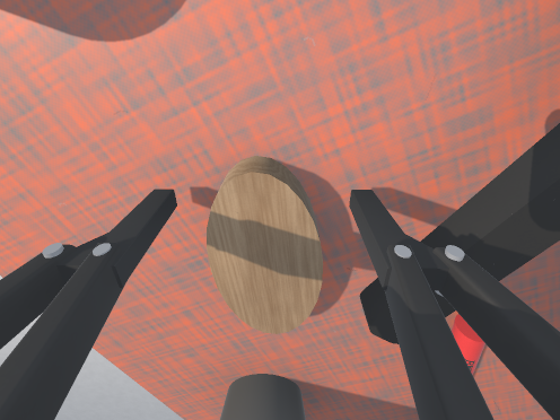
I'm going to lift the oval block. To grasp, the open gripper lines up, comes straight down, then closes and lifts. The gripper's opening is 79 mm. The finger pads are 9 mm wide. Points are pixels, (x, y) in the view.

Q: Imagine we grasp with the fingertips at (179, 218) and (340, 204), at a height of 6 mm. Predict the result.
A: It's held firmly, and lifts cleanly.
